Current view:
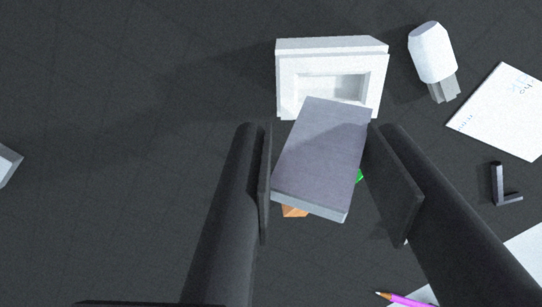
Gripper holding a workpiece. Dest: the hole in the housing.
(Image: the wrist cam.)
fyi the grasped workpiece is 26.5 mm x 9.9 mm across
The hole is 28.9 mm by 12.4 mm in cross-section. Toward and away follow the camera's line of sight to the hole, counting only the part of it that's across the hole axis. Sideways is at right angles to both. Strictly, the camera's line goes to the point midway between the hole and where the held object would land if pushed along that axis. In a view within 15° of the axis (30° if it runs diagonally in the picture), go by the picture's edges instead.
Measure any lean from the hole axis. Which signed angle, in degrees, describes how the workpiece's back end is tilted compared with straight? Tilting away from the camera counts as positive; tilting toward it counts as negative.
+11°
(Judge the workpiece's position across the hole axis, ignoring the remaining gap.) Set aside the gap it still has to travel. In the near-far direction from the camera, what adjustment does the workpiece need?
Move it nearer the camera.
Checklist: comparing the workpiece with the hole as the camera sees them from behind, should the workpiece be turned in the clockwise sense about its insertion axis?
No
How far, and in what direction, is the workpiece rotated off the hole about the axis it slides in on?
2 degrees clockwise
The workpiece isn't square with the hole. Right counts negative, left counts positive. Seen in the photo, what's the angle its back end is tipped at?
29°
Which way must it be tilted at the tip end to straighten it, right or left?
left
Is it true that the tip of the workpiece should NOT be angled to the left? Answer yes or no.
no
